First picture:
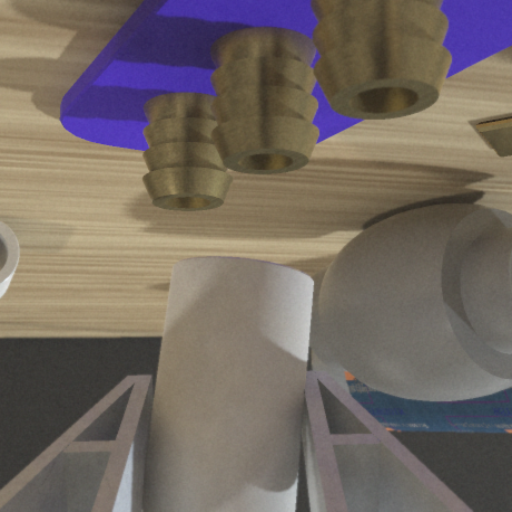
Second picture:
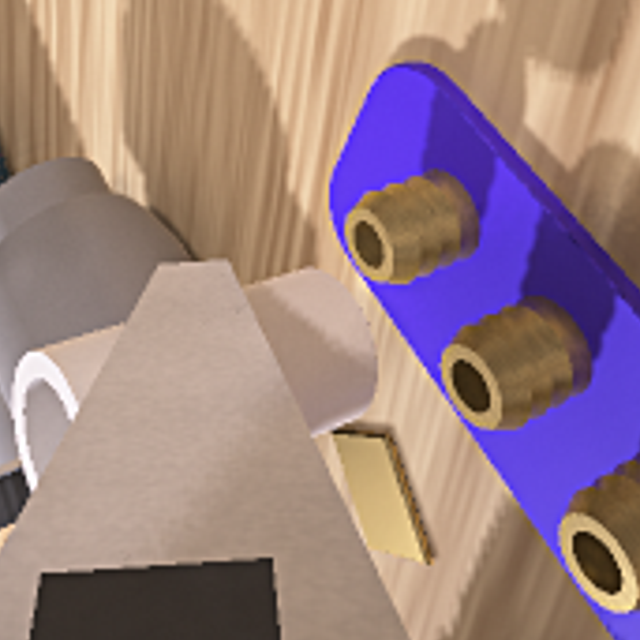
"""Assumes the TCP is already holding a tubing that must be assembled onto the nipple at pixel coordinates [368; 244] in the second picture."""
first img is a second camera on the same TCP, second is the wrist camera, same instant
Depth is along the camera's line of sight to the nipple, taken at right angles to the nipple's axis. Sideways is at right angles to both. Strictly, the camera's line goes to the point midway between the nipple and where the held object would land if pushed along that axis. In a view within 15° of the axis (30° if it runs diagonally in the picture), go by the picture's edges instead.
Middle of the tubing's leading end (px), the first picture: (243, 274)
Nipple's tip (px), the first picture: (188, 202)
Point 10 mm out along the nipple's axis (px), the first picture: (187, 271)
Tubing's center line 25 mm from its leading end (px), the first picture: (221, 471)
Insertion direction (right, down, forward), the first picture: [-0.02, -0.97, 0.24]
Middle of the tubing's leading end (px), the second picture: (326, 342)
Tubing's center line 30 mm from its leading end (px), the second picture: (122, 417)
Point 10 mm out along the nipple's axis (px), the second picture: (308, 268)
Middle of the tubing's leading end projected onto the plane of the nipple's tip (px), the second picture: (394, 312)
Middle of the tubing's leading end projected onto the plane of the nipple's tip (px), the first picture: (242, 192)
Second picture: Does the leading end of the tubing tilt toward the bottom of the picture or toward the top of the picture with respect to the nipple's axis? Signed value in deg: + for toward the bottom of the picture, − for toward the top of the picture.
3
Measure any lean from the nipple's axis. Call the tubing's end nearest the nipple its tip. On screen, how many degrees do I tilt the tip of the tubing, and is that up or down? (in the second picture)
3°, up
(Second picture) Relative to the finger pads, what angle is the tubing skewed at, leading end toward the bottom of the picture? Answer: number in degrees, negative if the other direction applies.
7
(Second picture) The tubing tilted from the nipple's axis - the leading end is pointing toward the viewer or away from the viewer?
Away
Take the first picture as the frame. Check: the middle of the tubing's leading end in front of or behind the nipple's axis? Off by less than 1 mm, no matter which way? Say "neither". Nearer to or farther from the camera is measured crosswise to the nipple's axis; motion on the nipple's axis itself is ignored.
In front
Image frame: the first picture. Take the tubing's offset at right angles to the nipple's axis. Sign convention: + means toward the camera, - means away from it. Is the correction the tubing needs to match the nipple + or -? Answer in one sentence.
The correction is -.
